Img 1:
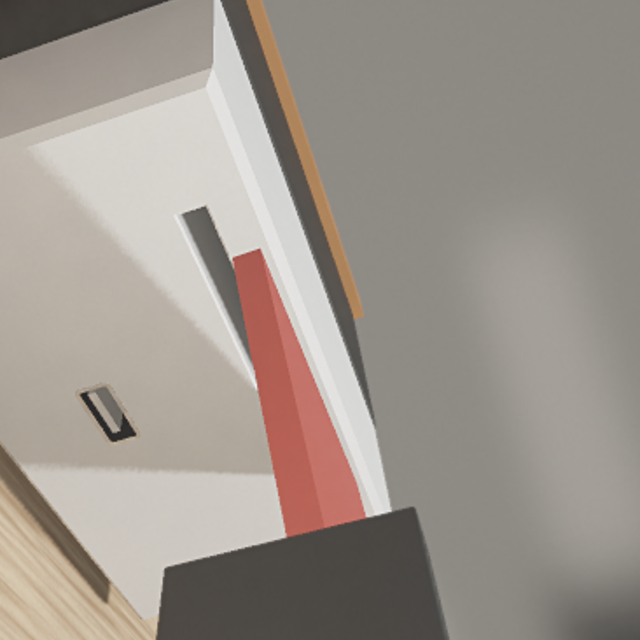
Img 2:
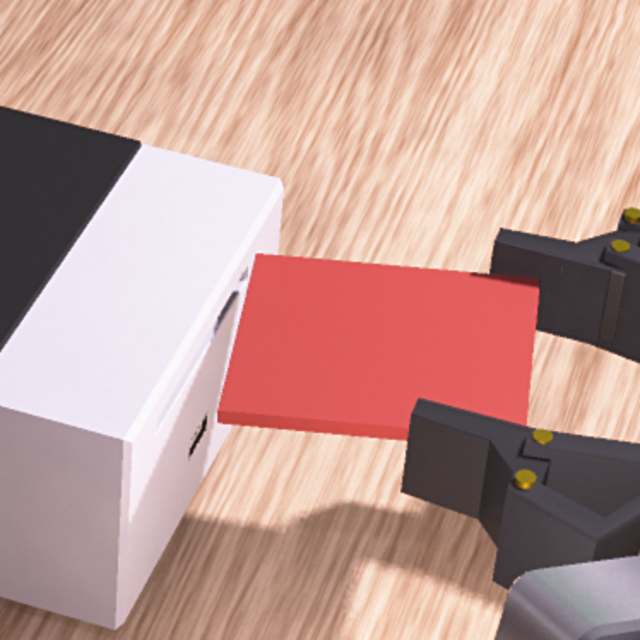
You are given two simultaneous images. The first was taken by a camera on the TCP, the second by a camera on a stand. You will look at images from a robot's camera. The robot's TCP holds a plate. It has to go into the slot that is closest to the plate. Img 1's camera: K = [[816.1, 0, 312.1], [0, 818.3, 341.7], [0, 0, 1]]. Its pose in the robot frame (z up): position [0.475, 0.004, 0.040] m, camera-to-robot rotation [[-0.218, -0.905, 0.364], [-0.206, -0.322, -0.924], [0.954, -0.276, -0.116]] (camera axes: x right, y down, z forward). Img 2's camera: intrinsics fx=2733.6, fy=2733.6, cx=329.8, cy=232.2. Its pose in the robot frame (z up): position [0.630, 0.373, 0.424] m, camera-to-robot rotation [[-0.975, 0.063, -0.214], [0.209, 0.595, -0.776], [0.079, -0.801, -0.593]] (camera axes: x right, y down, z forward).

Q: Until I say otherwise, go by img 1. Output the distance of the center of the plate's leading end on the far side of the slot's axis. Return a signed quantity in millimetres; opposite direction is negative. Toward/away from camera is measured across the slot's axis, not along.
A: -2.2
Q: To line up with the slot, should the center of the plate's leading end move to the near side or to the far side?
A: far side
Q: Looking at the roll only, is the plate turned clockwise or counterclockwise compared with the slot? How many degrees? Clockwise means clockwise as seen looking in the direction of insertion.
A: 1 degree clockwise
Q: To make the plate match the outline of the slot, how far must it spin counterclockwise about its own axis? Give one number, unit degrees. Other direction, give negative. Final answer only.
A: 1
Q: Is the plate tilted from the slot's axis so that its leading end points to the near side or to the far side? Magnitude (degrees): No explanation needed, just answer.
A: 10 degrees to the near side
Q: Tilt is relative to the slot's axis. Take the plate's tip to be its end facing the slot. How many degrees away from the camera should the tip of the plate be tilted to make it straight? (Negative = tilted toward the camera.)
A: 10°
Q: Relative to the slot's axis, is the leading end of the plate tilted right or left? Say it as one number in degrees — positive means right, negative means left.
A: -6
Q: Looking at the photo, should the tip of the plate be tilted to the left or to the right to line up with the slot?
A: To the right.
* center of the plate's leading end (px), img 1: (305, 390)
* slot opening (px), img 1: (263, 370)
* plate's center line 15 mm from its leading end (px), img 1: (325, 470)
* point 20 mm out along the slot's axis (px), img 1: (269, 459)
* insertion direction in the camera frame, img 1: [-0.09, -0.62, 0.78]
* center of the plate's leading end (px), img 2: (237, 334)
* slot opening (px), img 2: (203, 347)
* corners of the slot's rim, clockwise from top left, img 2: (248, 266), (247, 280), (156, 435), (157, 420)
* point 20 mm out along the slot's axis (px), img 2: (283, 368)
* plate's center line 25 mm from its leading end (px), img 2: (343, 344)
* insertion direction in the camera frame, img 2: [-0.95, -0.24, 0.20]
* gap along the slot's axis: 8.2 mm
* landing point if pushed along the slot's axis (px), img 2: (204, 326)
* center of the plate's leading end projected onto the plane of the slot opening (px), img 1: (301, 356)
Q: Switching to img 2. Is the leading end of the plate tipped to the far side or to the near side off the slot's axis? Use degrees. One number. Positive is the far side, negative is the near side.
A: -6
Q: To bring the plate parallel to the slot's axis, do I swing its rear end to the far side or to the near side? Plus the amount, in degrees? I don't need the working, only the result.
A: 6 degrees to the near side
